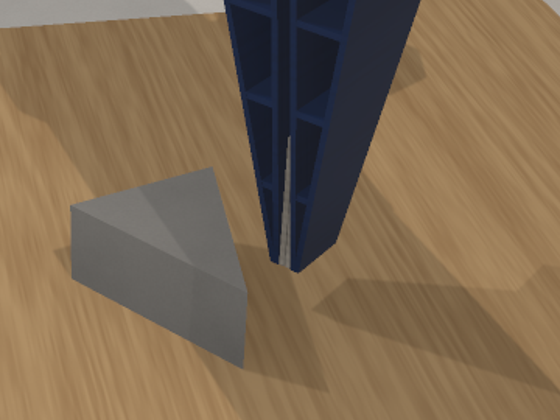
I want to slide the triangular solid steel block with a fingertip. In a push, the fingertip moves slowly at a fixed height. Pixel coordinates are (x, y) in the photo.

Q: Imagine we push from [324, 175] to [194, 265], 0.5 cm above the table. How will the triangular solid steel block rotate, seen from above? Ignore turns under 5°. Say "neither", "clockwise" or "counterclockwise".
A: counterclockwise
